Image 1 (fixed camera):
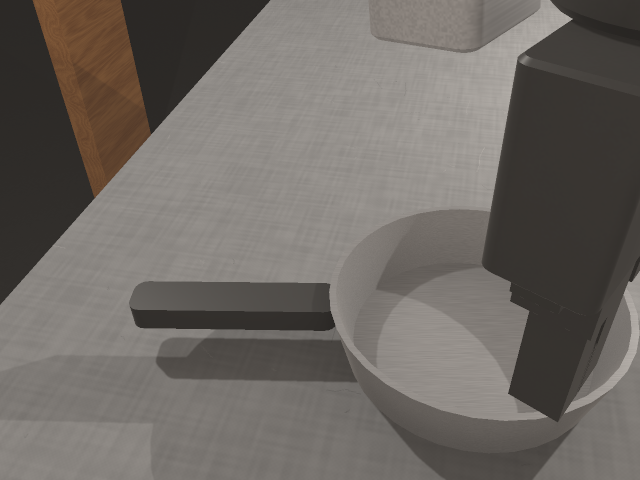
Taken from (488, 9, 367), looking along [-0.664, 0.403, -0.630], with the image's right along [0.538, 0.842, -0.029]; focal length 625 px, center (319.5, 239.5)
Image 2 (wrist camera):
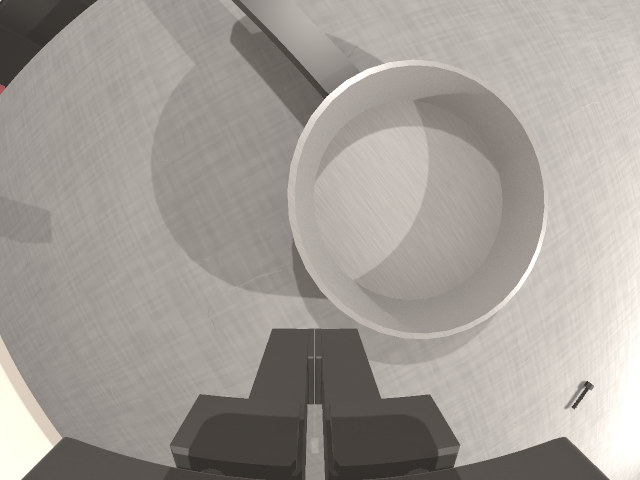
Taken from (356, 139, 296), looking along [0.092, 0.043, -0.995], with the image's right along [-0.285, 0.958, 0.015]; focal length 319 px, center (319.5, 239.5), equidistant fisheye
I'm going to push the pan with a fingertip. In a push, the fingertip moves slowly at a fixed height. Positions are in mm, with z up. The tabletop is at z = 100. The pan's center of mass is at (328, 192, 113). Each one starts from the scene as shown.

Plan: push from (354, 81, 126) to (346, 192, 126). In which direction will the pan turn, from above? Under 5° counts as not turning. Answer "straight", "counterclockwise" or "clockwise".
counterclockwise

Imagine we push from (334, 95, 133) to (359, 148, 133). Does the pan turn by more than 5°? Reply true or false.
true

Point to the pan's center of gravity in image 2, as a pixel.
(414, 188)

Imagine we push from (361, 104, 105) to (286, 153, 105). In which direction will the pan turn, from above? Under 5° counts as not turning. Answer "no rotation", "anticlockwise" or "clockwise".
clockwise

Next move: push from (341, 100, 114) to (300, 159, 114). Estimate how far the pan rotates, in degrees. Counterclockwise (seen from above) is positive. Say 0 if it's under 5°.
-24

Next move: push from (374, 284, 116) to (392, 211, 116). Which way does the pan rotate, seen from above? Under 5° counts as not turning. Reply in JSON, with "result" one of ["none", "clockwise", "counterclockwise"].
{"result": "clockwise"}

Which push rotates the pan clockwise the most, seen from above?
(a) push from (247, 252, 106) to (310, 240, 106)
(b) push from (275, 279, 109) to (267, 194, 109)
(a)

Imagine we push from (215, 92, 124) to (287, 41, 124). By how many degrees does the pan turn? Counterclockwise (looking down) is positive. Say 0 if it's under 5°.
27
